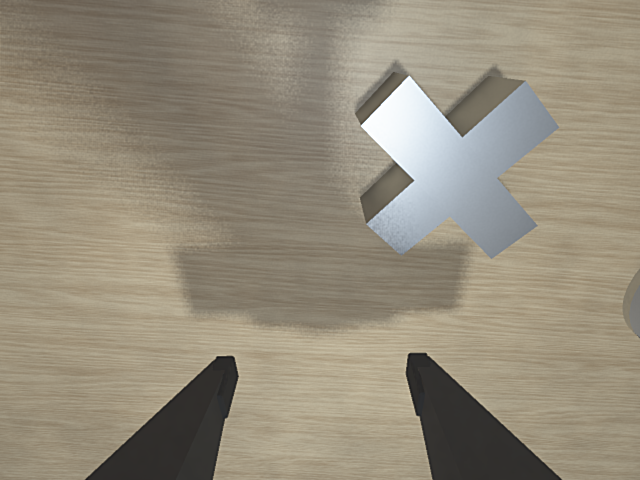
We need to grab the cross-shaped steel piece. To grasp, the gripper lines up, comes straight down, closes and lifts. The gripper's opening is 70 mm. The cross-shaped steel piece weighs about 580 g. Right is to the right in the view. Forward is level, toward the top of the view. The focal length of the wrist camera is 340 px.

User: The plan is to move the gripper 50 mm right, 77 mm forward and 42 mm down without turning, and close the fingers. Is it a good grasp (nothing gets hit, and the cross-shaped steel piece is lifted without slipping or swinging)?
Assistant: Yes.
